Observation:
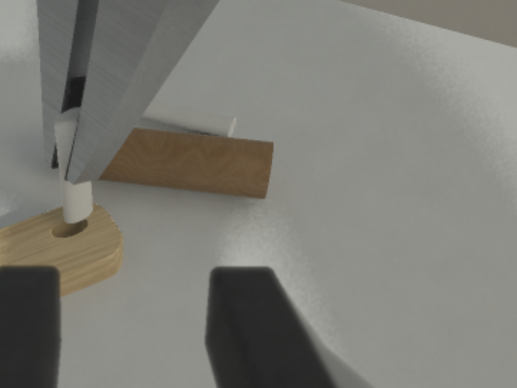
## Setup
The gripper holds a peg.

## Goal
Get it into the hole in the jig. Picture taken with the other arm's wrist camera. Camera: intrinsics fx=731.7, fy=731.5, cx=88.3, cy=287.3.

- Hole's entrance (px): [69, 227]
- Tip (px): [78, 215]
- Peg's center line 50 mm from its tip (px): [70, 119]
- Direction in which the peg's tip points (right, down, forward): [0.05, 0.62, 0.78]
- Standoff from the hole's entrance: 0.0034 m
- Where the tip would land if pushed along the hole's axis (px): [79, 221]

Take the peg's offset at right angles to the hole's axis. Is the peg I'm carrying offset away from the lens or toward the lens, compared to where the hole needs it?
It's offset away from the lens.

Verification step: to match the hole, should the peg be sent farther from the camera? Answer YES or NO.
NO

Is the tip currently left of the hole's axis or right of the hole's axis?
Right

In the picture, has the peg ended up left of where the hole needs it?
No

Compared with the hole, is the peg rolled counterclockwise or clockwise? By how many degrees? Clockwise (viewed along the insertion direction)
Counterclockwise, 12 degrees

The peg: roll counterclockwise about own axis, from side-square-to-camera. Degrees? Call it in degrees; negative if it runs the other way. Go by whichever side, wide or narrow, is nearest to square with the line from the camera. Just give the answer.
34
